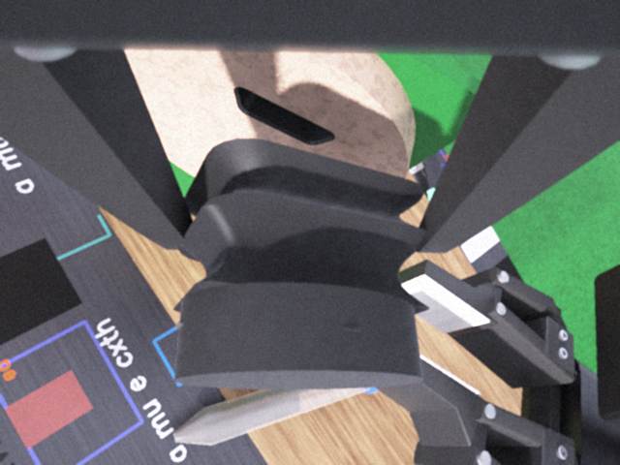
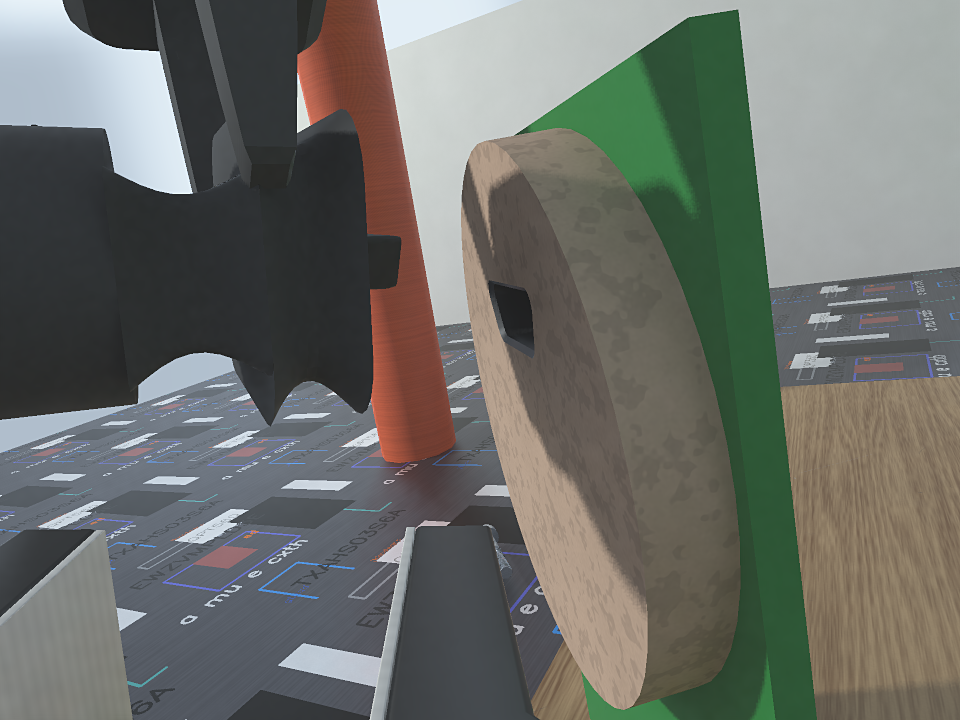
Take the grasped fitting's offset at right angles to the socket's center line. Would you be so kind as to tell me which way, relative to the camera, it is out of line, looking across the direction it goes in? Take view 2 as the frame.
Toward the camera
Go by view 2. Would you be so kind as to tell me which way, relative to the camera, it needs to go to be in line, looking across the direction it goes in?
Away from the camera
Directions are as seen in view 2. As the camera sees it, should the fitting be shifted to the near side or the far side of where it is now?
the far side
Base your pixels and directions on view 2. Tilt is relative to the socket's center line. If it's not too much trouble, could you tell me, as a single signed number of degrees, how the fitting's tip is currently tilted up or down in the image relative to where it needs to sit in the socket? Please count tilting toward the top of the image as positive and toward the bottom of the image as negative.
-8°
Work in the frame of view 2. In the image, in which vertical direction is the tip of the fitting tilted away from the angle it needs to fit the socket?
Down
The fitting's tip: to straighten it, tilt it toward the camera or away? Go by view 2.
Toward, by 15°.
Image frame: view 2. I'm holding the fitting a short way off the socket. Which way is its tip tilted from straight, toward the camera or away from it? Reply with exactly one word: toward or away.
away
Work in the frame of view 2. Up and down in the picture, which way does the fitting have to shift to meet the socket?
Down
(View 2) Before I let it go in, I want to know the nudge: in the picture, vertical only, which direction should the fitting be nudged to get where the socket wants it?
Down
